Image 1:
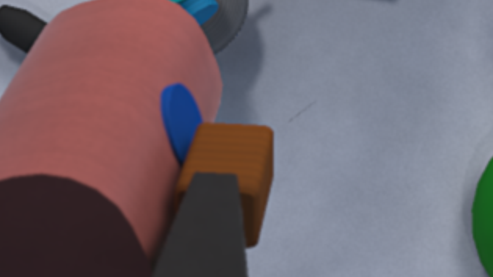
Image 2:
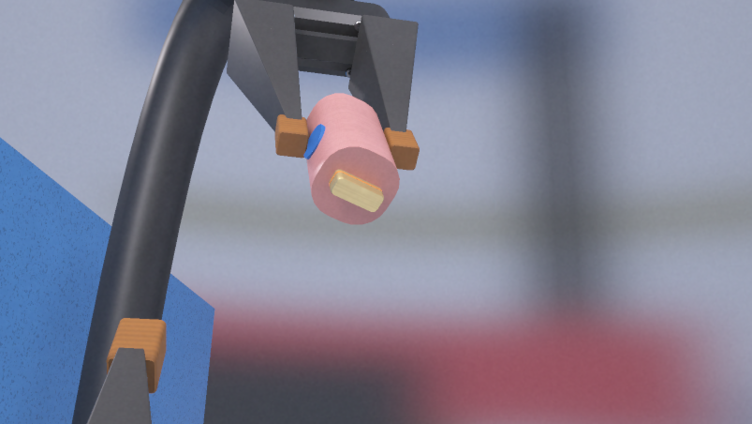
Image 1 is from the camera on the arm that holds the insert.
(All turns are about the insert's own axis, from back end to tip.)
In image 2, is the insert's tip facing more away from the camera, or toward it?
toward
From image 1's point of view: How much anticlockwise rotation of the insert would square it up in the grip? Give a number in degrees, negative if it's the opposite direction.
-20
